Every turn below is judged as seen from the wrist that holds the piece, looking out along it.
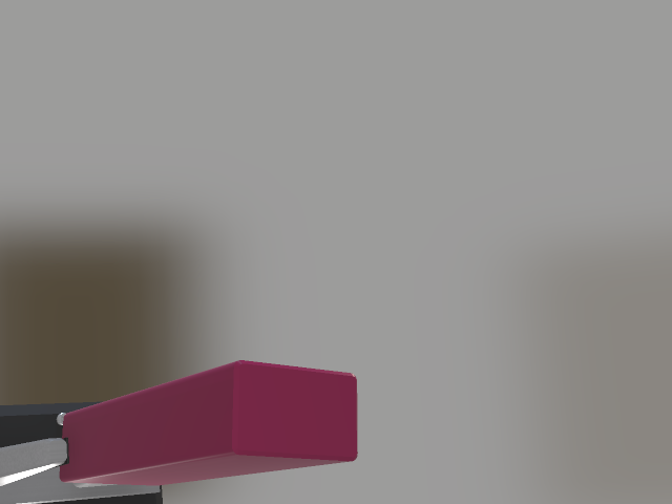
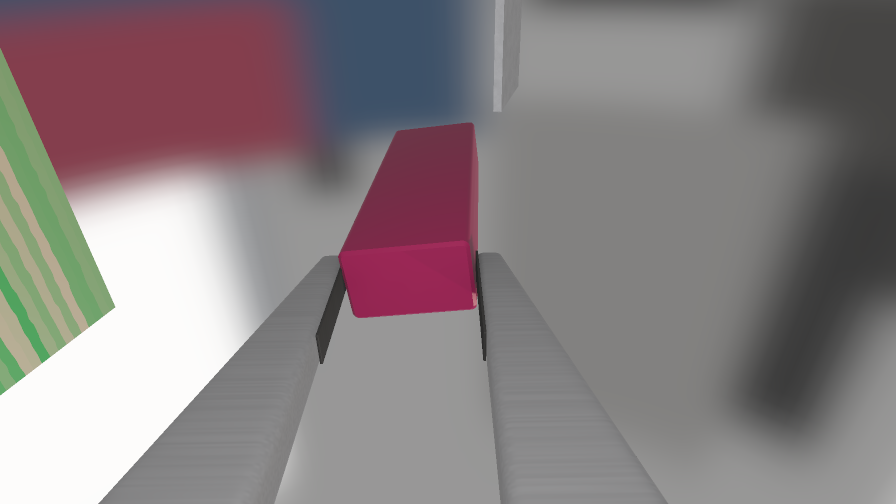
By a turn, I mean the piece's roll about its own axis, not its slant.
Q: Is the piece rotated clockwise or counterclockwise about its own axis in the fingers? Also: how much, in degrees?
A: counterclockwise, 6°
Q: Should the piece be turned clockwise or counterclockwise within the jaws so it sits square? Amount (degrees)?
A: clockwise, 6°
